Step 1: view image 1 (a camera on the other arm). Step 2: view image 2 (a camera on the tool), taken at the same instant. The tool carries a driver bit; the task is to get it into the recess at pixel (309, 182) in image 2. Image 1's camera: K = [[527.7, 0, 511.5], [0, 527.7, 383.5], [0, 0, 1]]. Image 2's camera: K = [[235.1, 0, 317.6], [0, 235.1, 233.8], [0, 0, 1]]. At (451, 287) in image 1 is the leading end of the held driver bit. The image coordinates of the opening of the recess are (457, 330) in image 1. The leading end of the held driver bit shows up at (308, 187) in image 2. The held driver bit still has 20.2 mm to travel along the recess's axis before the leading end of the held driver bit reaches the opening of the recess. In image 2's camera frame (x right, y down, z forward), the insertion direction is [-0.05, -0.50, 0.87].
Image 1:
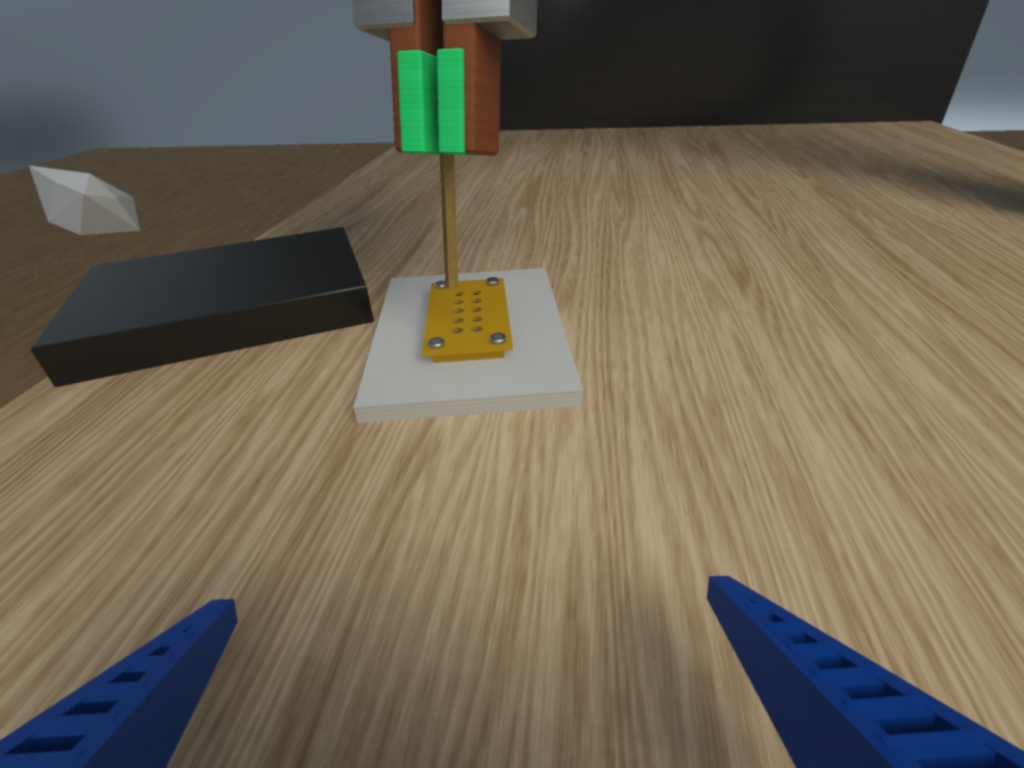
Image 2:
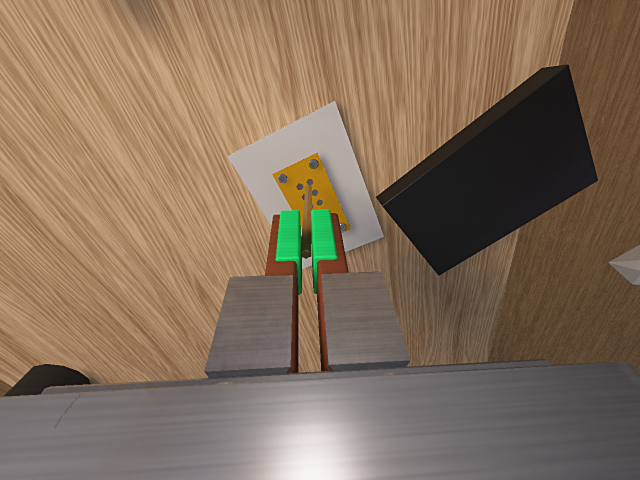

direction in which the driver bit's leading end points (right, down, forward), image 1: [-0.02, 0.86, 0.51]
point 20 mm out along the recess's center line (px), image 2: (310, 191)
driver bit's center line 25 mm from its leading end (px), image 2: (307, 206)
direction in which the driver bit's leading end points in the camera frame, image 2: [-0.02, -0.58, 0.81]
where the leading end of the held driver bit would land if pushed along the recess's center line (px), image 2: (308, 178)
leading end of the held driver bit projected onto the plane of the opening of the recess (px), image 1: (457, 333)
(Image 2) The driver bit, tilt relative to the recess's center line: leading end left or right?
right
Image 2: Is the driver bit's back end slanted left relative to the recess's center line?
yes
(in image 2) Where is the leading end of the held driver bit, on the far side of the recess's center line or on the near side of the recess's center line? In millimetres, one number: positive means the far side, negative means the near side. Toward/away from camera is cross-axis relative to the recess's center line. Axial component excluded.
-2.6
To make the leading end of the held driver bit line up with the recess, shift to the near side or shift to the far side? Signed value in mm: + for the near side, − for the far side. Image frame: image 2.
-2.6
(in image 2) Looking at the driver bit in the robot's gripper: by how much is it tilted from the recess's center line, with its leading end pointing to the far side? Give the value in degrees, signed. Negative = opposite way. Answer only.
-6
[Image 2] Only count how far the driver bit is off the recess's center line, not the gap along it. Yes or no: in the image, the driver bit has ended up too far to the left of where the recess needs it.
Yes
